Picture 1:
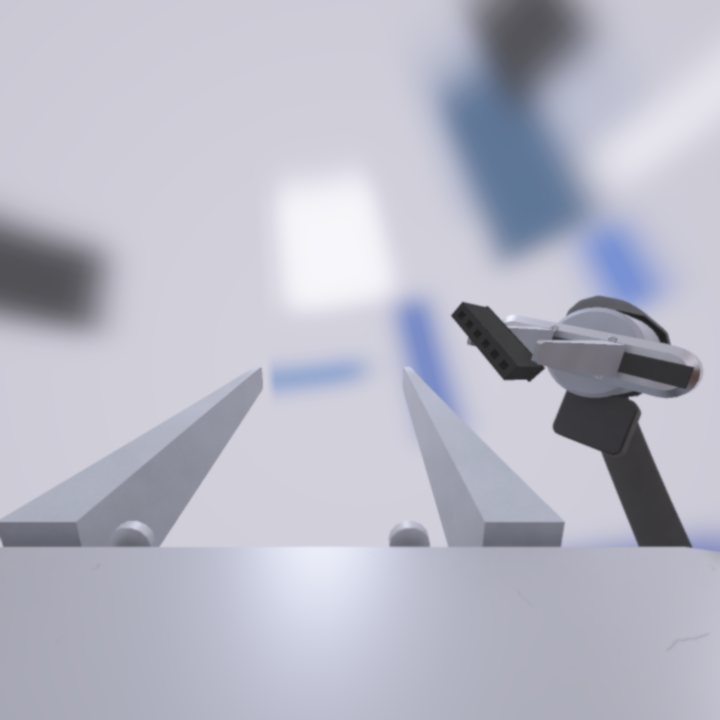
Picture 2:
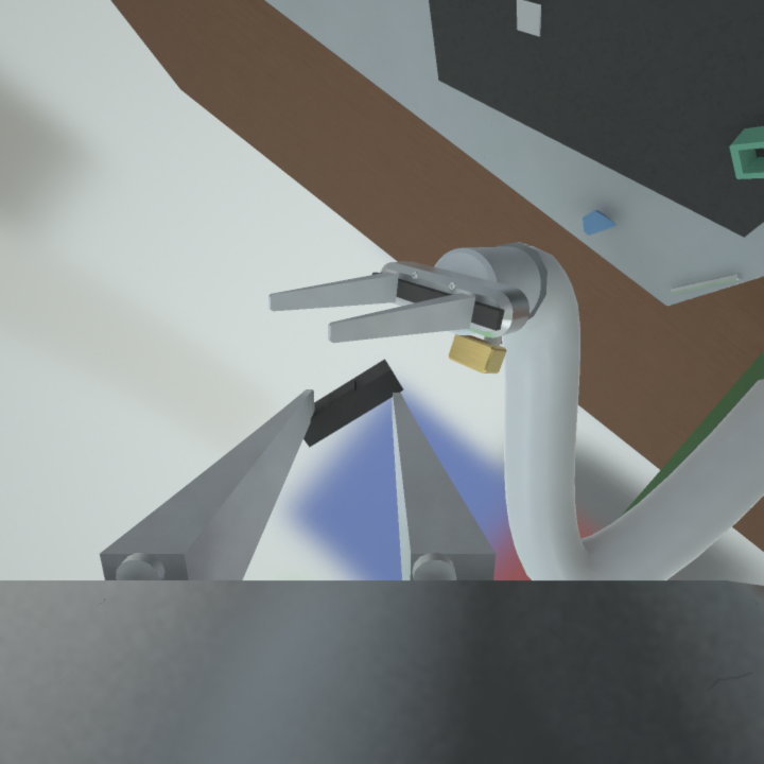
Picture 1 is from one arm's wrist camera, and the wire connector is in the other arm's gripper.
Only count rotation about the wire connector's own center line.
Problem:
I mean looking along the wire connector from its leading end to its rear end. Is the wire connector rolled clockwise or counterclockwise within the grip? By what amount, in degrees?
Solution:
clockwise, 32°
